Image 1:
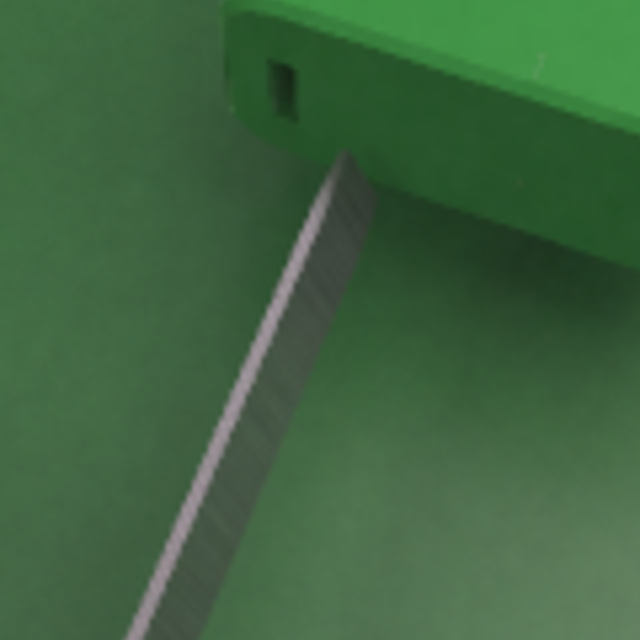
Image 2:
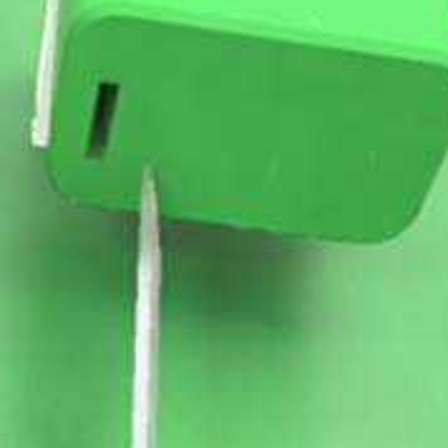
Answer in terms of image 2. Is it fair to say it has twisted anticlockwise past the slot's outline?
Yes

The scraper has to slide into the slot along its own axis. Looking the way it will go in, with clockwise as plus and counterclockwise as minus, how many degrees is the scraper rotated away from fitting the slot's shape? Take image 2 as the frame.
-18°

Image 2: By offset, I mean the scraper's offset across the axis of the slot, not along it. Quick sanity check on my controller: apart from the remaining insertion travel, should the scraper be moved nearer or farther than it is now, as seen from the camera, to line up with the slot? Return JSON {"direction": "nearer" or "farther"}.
{"direction": "nearer"}

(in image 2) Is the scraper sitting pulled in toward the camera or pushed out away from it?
Pushed out away from the camera, 11 mm.

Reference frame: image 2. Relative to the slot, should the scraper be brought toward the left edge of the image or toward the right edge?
It should be brought toward the left edge.

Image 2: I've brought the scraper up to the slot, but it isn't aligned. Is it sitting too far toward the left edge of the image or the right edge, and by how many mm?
The right edge, 8 mm

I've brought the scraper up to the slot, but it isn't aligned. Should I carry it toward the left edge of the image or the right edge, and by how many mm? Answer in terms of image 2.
The left edge, 8 mm
